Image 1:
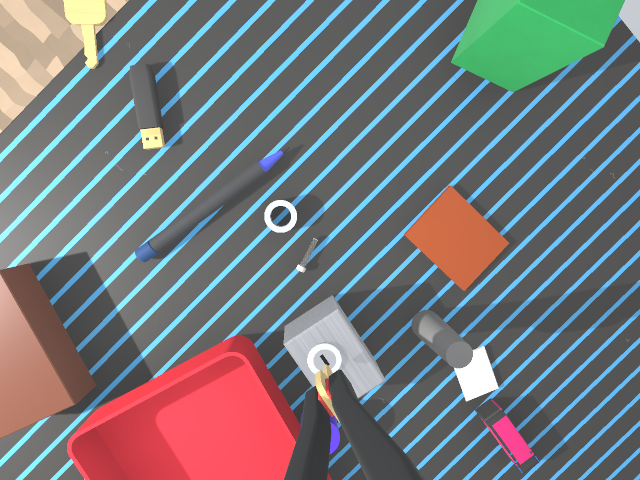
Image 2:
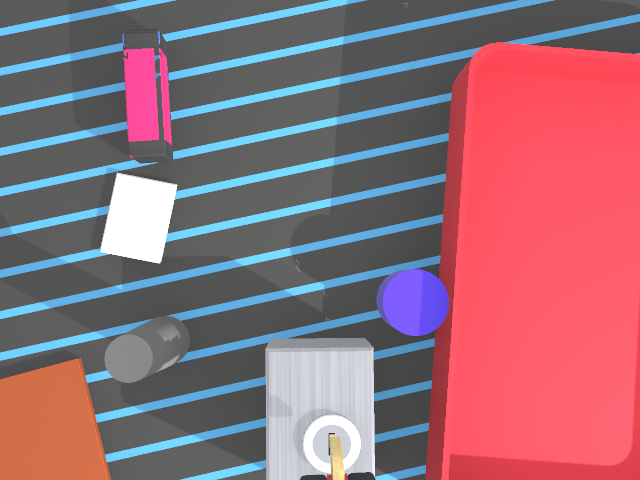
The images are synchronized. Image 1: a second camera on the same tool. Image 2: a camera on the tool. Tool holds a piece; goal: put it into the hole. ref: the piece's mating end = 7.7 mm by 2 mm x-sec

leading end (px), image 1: (328, 368)
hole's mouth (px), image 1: (324, 360)
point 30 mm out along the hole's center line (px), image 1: (329, 384)
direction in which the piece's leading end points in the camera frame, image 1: [-0.02, -0.03, 1.00]
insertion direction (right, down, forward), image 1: [-0.06, -0.10, 0.99]
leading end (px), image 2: (332, 440)
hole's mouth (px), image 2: (331, 444)
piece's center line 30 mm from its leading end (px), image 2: (336, 475)
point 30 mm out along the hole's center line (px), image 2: (335, 470)
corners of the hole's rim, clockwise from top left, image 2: (328, 432), (334, 432), (334, 455), (328, 455)
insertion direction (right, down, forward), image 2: [-0.02, 0.05, 1.00]
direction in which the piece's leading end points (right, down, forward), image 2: [-0.02, -0.03, 1.00]
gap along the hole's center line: 6.1 mm
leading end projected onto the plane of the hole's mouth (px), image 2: (331, 436)
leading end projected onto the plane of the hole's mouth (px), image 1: (327, 364)
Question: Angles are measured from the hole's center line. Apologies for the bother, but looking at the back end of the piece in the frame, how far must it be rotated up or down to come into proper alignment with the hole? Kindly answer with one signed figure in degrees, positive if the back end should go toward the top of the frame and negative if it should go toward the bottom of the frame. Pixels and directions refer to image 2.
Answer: +5°
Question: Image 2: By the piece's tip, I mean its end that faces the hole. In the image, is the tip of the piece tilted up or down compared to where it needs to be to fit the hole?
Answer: up
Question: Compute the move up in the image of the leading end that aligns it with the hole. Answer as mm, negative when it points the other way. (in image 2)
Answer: -2.8
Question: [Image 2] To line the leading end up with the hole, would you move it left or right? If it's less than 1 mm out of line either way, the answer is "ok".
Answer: ok
